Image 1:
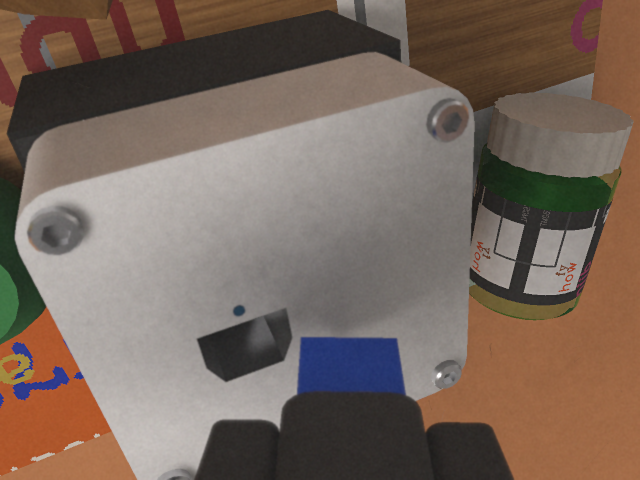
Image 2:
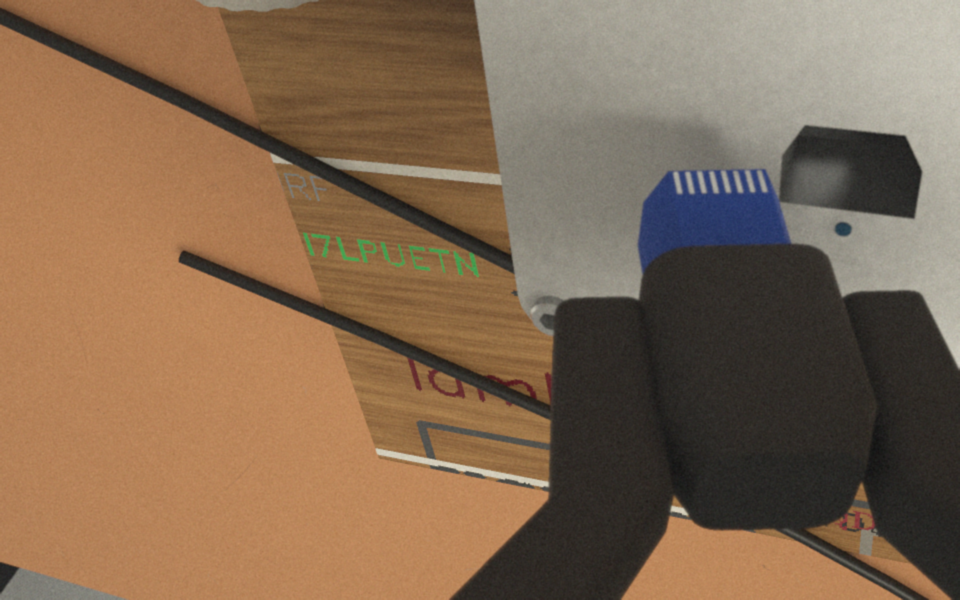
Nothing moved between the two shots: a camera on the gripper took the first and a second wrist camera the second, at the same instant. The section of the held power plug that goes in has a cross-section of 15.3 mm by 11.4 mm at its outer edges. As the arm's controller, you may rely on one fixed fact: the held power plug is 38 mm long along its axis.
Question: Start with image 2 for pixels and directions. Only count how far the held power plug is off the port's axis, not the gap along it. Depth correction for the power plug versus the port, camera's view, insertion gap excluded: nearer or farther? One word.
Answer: nearer
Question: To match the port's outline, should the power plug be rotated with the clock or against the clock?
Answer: against
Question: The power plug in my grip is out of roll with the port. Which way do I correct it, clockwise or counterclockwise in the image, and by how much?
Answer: Counterclockwise, by 8°.
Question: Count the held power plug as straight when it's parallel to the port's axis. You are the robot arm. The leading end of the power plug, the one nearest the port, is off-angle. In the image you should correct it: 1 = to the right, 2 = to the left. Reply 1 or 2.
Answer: 1
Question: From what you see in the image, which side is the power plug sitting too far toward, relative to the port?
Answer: The left
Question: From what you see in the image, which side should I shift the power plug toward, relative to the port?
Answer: The right
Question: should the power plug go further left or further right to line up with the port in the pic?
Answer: further right
